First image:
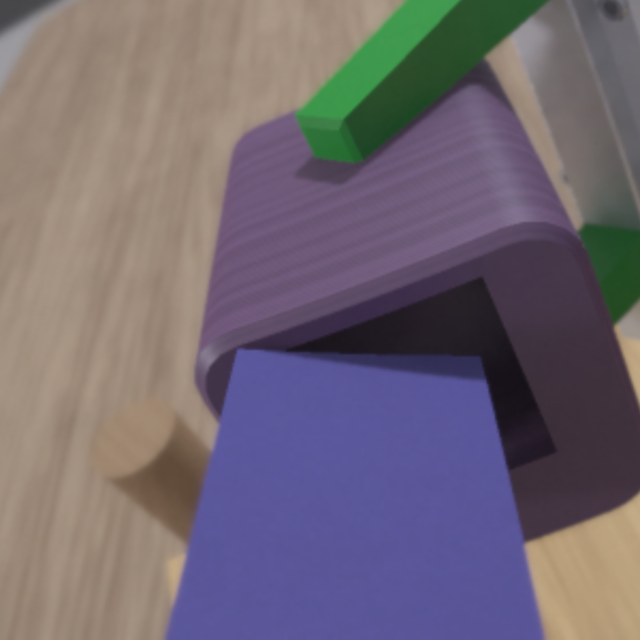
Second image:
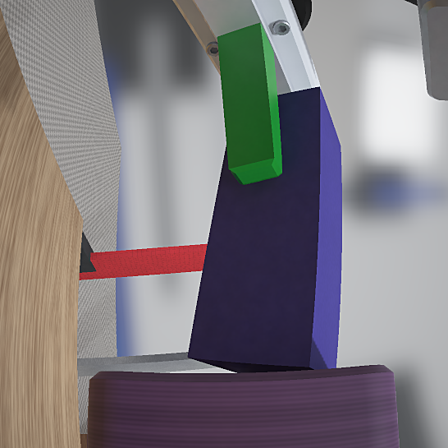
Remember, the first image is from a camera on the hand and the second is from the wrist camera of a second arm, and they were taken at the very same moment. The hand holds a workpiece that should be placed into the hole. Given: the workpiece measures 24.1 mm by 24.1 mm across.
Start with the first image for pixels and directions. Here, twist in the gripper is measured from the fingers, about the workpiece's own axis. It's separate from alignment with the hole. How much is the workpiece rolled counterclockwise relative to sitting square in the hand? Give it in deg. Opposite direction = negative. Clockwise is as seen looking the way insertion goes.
-3
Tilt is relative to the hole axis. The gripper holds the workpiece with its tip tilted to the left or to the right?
The tip is tilted to the right.
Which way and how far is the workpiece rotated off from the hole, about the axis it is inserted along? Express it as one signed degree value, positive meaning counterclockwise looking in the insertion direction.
-25°
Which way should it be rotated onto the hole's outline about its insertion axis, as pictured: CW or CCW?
CCW
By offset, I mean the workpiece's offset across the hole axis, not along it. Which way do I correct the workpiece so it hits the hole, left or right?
right
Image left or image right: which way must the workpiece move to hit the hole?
Image right
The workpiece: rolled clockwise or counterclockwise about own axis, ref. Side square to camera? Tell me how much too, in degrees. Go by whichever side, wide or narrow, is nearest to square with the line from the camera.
Clockwise, 2°
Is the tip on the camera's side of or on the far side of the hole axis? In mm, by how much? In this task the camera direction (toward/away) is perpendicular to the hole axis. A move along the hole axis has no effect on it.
Far side, 1.9 mm
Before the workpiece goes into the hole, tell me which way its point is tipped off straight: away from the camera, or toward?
Away
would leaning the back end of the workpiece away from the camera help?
yes
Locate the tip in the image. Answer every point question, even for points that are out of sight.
(353, 452)
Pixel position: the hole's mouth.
(403, 416)
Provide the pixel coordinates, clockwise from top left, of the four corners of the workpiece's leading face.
(237, 348), (480, 355), (457, 539), (238, 532)
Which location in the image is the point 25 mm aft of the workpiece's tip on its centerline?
(350, 616)
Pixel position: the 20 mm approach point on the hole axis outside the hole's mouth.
(420, 557)
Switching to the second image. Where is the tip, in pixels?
(267, 371)
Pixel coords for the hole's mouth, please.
(271, 383)
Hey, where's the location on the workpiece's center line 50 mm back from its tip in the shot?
(287, 170)
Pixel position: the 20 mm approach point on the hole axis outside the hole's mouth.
(266, 284)
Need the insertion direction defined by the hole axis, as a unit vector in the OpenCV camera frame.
[0.02, 0.90, -0.43]
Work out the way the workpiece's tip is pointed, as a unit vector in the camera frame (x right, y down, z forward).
[-0.14, 0.90, -0.40]
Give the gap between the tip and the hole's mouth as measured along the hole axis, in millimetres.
2.9 mm
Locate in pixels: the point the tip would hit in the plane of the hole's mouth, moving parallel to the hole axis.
(267, 384)
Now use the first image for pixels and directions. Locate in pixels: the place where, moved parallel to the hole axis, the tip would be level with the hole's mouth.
(352, 434)
